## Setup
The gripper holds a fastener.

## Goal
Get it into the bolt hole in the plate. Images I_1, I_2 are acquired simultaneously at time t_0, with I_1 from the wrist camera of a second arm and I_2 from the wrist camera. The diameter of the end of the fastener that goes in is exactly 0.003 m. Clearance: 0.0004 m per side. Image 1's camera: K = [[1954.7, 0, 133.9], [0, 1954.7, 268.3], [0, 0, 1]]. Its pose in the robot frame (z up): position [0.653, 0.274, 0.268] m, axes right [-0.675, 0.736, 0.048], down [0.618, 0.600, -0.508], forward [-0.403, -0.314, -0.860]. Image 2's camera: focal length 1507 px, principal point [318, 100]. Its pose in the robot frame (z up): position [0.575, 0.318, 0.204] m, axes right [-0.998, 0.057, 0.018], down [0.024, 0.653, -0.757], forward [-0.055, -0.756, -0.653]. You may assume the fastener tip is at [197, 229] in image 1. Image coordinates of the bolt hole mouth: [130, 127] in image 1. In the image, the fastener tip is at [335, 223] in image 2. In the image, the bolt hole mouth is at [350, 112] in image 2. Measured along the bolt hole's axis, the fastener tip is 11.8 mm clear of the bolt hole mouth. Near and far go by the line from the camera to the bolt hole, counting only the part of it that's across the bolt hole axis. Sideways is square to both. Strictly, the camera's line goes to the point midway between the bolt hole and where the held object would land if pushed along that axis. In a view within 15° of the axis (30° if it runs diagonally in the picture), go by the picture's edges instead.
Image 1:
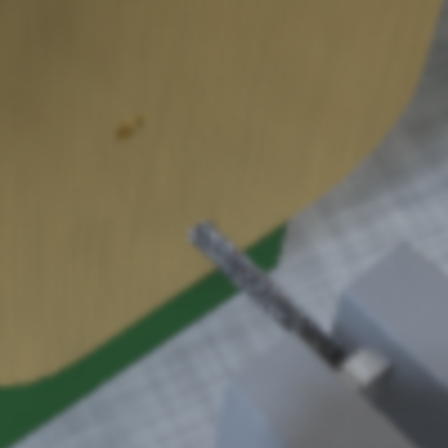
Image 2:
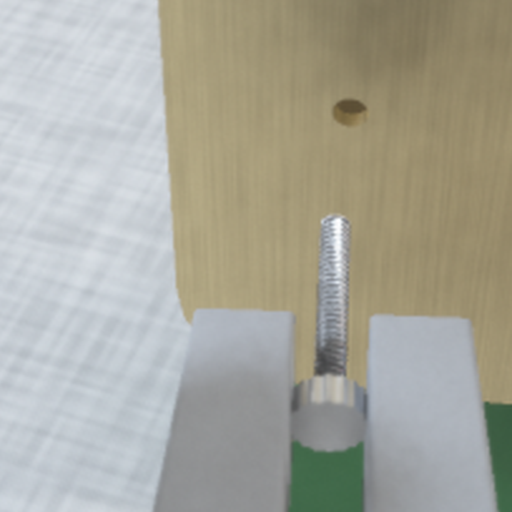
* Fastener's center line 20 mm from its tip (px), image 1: [335, 359]
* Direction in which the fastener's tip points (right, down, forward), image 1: [-0.67, -0.65, 0.35]
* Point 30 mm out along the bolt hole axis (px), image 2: [320, 335]
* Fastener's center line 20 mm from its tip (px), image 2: [329, 383]
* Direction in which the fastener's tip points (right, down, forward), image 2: [0.03, -0.65, 0.76]
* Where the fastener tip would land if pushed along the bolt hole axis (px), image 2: [346, 143]
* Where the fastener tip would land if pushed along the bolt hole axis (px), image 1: [126, 152]
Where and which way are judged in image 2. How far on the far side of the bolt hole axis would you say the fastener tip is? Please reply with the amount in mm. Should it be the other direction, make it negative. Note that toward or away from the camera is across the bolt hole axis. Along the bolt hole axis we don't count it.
4
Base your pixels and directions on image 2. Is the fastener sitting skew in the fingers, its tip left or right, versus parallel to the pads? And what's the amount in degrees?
0 degrees
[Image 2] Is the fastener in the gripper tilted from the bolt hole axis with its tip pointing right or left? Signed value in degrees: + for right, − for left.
-4
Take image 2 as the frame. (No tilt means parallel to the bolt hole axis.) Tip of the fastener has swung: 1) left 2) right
1
